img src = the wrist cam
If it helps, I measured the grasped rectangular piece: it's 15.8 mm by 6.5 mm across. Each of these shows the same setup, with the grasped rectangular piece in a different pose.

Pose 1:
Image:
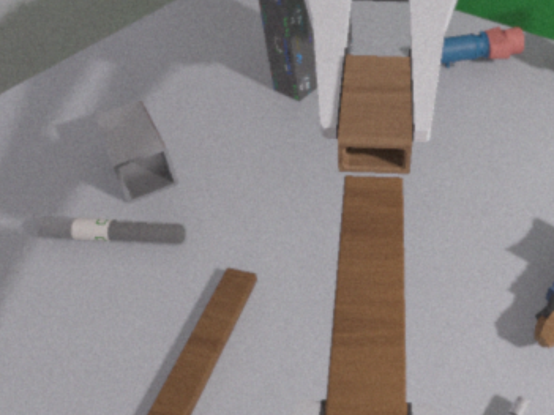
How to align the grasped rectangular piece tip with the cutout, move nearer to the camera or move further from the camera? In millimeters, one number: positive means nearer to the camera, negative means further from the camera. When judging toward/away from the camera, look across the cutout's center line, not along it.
0.0
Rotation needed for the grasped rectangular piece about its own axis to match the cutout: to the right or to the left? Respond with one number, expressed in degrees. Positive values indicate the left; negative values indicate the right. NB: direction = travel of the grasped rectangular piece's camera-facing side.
0
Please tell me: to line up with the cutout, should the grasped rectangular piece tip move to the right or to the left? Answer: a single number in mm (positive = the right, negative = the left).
0.0
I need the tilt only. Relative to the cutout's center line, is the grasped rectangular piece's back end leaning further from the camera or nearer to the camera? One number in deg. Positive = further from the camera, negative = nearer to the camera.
0
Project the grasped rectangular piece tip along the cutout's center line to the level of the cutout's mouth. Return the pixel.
[374, 158]

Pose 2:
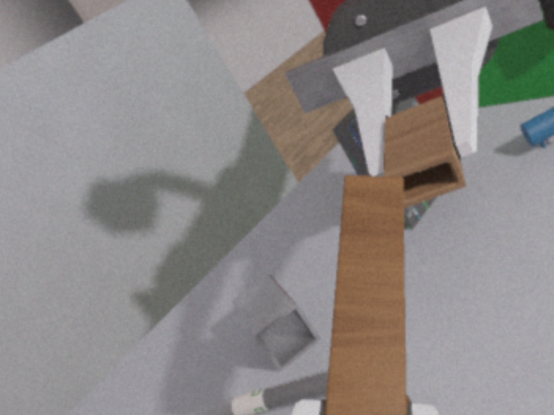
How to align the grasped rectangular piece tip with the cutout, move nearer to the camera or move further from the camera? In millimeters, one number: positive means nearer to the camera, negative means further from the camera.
-3.9
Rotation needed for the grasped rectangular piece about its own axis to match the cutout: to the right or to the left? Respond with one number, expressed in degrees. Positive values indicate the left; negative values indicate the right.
+25
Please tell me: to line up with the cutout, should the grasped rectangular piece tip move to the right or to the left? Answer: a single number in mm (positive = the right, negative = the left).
+14.3
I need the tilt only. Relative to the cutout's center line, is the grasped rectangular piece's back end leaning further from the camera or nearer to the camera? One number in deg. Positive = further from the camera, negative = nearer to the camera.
+16
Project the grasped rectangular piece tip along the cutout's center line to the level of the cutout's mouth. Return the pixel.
[374, 171]

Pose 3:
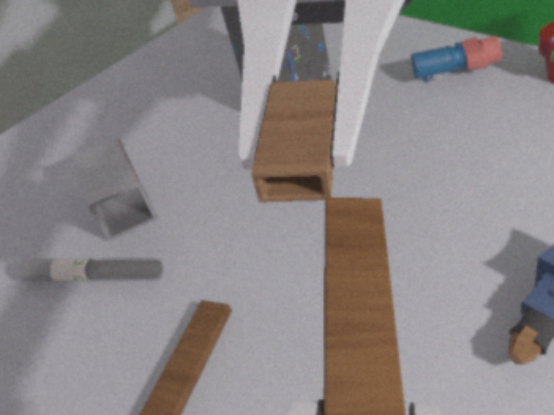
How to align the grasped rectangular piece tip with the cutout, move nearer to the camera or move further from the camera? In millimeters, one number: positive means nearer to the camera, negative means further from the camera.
+2.2
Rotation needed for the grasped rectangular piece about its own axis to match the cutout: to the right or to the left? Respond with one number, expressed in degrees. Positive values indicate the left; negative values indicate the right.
+8
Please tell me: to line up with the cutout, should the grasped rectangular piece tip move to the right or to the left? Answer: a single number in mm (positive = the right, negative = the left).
-17.4
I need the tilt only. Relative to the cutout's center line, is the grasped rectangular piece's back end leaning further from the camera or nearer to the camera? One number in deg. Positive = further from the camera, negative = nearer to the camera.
-7
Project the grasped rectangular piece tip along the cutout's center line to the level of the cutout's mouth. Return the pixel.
[353, 198]

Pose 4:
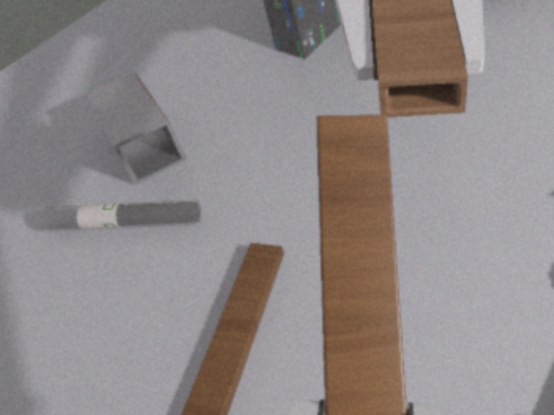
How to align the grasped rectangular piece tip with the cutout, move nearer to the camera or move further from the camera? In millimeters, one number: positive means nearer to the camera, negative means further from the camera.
-2.2
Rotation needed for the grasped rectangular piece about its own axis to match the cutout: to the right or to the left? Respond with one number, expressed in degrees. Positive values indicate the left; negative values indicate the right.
+8
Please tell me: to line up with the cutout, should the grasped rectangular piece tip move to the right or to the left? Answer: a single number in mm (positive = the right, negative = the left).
+17.0
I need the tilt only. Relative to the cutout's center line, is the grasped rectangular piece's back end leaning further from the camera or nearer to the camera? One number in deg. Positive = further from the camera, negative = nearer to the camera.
+26
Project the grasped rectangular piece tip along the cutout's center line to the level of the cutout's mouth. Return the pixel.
[350, 97]

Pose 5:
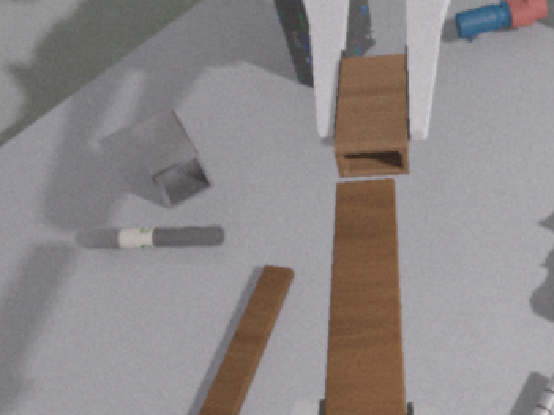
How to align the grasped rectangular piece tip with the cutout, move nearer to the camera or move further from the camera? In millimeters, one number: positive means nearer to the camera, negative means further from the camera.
-1.9
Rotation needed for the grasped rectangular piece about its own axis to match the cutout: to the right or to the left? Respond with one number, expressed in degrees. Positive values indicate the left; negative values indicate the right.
0
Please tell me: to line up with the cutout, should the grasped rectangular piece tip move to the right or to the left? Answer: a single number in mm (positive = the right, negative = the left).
+1.4
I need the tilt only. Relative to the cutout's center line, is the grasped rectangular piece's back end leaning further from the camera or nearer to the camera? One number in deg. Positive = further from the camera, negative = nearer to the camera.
-5
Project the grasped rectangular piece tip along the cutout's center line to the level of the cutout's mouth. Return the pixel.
[367, 158]

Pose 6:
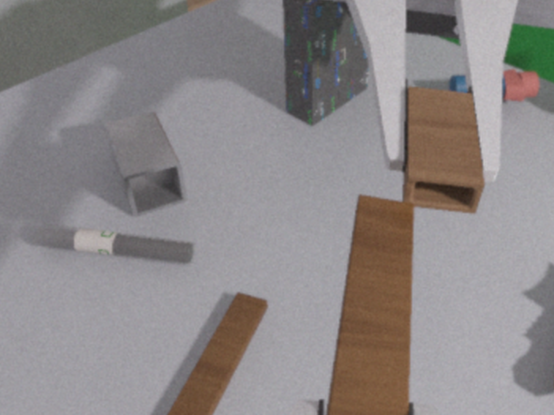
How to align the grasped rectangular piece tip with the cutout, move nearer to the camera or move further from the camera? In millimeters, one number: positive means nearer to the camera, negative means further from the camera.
+3.7
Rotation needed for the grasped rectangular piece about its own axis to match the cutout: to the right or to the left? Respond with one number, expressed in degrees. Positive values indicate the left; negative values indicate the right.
+2
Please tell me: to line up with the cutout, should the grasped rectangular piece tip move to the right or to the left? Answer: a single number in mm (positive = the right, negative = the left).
+16.1
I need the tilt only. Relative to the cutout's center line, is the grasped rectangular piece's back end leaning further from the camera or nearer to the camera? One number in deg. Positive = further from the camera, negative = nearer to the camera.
-5
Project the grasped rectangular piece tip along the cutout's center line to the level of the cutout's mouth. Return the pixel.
[384, 205]

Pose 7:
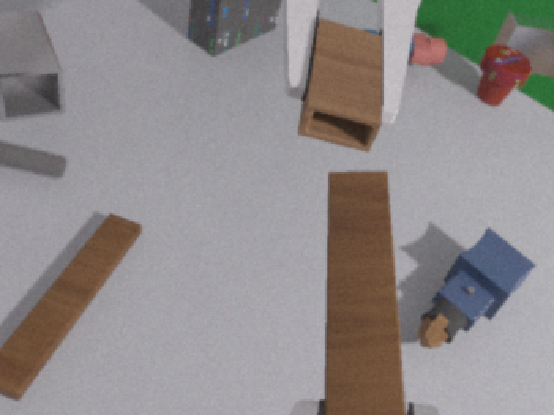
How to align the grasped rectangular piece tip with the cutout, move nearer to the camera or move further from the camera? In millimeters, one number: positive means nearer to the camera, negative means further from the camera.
+7.7
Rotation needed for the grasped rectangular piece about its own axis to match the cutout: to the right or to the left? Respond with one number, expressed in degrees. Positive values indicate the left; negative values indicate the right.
-18
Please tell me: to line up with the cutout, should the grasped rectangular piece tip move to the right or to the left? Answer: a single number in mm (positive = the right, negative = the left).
-5.8
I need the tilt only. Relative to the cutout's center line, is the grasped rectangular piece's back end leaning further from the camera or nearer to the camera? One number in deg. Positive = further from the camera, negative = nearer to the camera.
+1
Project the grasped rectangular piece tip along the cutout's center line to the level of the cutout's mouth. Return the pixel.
[359, 150]
